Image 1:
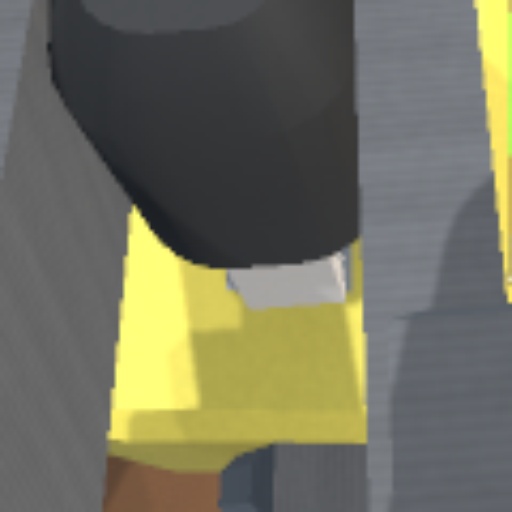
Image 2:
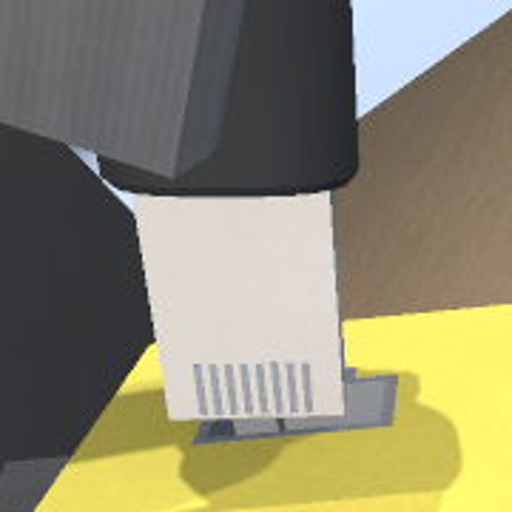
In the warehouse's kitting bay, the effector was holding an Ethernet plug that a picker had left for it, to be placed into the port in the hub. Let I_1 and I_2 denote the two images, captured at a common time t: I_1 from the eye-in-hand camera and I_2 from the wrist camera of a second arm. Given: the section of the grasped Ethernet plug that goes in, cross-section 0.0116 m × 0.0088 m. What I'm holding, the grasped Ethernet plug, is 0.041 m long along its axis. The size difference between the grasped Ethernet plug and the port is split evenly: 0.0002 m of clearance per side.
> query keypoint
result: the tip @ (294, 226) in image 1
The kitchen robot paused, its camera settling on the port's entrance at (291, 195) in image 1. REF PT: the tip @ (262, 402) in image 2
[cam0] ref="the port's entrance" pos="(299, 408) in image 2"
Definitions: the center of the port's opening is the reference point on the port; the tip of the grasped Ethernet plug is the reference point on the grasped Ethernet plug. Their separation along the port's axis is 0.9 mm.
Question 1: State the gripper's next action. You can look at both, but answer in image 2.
Tilt the Ethernet plug's back end 7° to the left, pivoting on its tip. Roll it 5° clockwise, as seen from its back end. Move the Ethernet plug 2.4 mm to the right. Then slide it straight in.
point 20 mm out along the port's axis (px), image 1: (263, 118)
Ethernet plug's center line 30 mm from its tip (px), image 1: (221, 43)
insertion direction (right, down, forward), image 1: [-0.01, 0.26, 0.96]
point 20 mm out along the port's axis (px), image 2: (231, 101)
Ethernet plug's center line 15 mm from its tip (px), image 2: (237, 175)
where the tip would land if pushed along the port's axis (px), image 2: (265, 414)
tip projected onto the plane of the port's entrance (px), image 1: (296, 229)
